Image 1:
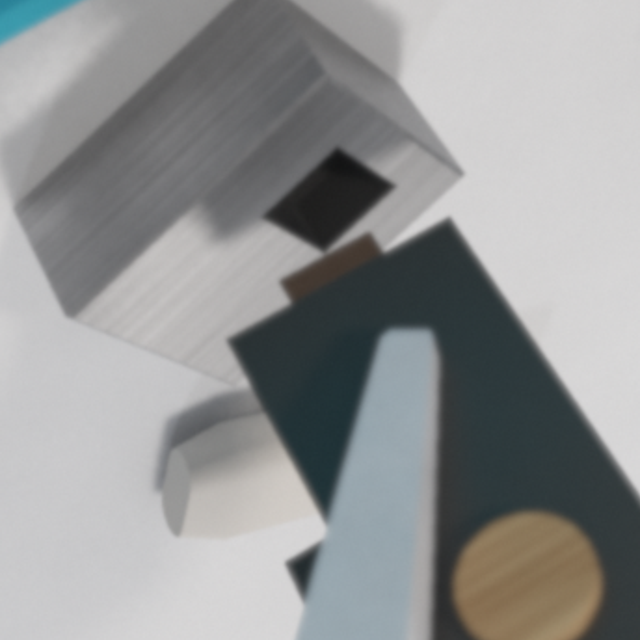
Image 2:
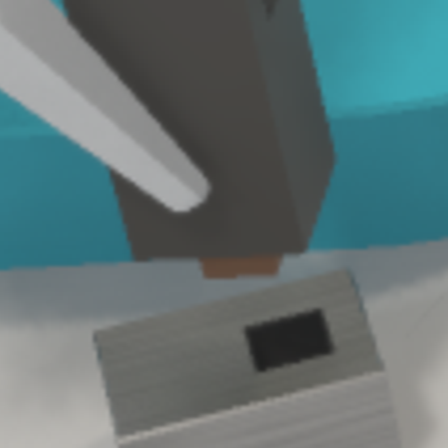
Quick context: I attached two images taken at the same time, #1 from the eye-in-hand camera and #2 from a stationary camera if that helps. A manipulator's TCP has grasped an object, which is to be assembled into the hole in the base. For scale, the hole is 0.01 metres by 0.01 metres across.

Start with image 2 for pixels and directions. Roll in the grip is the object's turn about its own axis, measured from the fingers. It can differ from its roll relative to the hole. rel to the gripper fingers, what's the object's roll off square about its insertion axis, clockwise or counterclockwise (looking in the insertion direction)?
counterclockwise
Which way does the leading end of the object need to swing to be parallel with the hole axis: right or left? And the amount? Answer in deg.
left, 0.8 degrees
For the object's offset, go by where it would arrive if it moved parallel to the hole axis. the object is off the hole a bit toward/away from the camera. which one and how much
away, 4 mm
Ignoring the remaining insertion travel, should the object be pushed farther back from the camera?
No.
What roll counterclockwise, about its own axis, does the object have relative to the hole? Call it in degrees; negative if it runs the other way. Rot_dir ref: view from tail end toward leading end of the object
-21.3
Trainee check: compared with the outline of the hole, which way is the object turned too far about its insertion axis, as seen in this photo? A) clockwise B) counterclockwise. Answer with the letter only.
A
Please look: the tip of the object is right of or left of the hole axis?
left
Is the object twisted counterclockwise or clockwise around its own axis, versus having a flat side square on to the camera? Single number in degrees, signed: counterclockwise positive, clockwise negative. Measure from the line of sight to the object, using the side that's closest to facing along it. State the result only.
-19.9
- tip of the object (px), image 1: [338, 281]
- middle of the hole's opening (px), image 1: [330, 201]
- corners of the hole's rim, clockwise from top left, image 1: [264, 216], [337, 149], [394, 187], [324, 251]
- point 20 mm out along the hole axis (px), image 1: [419, 337]
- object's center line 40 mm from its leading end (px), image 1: [538, 611]
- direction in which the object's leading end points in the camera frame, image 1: [-0.53, -0.67, 0.52]
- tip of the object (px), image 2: [248, 256]
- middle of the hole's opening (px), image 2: [289, 339]
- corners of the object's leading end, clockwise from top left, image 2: [221, 236], [290, 233], [276, 276], [206, 279]
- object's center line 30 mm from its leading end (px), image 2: [200, 62]
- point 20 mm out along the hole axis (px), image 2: [260, 215]
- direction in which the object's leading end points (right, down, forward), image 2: [0.08, 0.81, 0.58]
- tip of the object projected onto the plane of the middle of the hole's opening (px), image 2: [265, 327]
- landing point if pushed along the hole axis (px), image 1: [288, 203]
